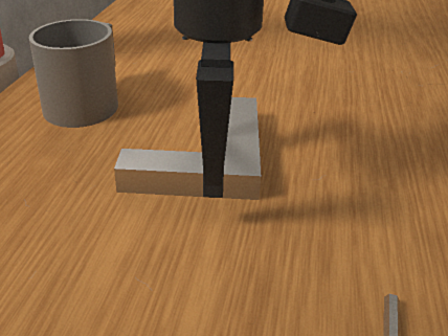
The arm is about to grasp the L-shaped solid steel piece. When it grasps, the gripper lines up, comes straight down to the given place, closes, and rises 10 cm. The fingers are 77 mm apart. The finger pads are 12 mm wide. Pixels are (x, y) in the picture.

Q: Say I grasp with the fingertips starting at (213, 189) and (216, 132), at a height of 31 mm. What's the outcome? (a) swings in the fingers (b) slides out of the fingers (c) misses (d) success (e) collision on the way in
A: c
